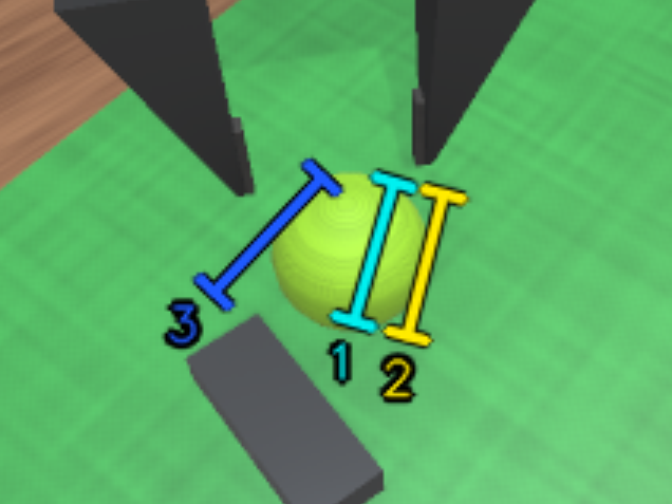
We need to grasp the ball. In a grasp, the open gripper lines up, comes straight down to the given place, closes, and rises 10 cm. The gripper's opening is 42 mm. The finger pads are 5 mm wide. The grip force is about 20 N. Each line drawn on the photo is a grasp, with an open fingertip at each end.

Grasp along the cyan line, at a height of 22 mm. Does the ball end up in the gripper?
Yes.
